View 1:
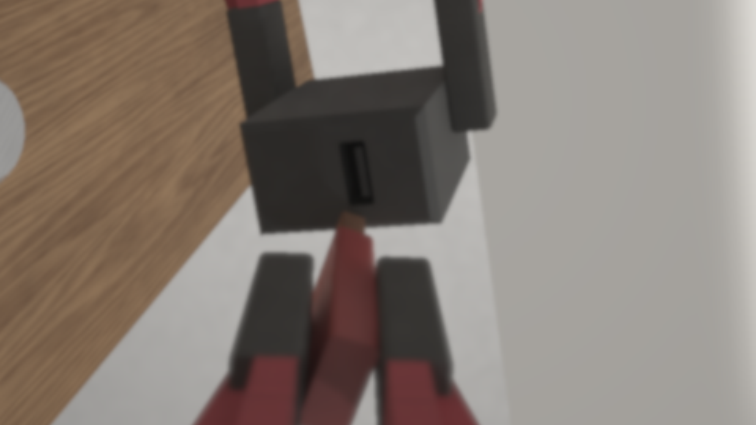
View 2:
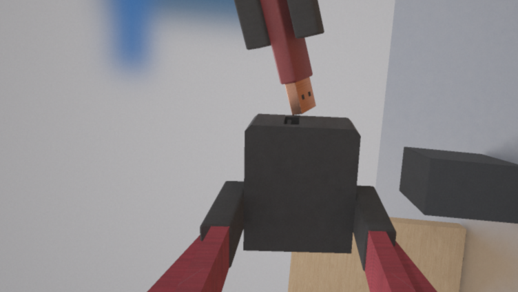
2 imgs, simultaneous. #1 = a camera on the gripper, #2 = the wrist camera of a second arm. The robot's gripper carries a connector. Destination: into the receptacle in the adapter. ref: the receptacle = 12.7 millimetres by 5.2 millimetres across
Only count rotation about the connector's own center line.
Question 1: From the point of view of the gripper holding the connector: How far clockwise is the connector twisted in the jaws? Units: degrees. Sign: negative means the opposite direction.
+16.6
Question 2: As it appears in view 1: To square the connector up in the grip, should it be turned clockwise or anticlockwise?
Anticlockwise
